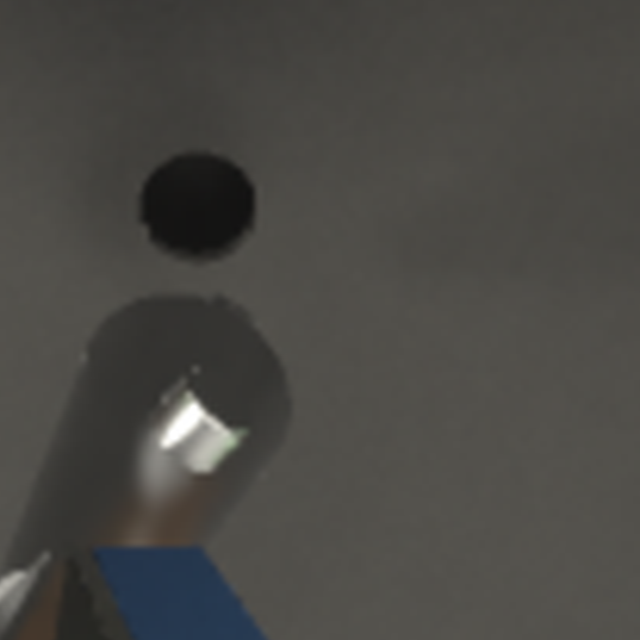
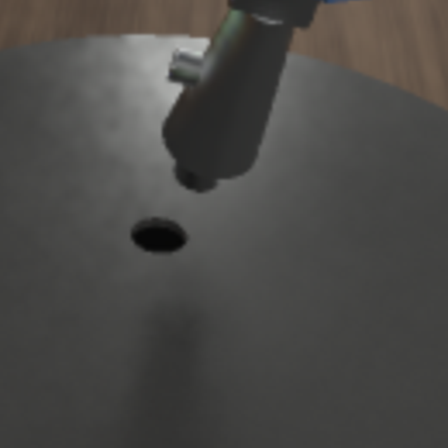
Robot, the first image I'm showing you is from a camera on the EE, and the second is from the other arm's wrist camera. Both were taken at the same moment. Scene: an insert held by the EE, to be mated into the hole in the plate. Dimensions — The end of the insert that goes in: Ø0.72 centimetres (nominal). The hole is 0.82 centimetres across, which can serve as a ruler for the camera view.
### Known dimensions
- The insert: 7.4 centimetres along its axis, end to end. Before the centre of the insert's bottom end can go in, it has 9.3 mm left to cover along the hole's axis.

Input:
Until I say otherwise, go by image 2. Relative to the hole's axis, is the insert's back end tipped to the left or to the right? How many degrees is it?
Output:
right, 10°
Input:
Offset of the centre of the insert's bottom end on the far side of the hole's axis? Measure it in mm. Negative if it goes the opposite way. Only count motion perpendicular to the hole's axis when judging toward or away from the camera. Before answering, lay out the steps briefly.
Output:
Image 2: tip at (196, 172), hole at (158, 235)
Image 1: tip at (213, 342), hole at (198, 208)
Let g be the gap along the axis, d the offset away from image 2's camera, and s the offset to the right in image 2
s ≈ 4.2 mm
In image 2 it looks 9.3 mm out along the axis: 0.78 g + 0.63 d - 0.01 s = 9.3
In image 1 it looks -0.6 mm across the axis (right is positive): 0.7 d - 0.71 s = -0.6
Solving: g = 9.2 mm, d = 3.4 mm
So: 3.4
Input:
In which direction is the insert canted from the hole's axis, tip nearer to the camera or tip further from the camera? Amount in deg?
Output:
further, 15°
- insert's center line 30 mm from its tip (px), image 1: (78, 588)
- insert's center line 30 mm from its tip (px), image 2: (259, 25)
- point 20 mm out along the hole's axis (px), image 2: (171, 119)
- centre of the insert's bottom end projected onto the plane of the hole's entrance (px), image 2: (189, 224)
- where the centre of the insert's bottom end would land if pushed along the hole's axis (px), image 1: (202, 280)
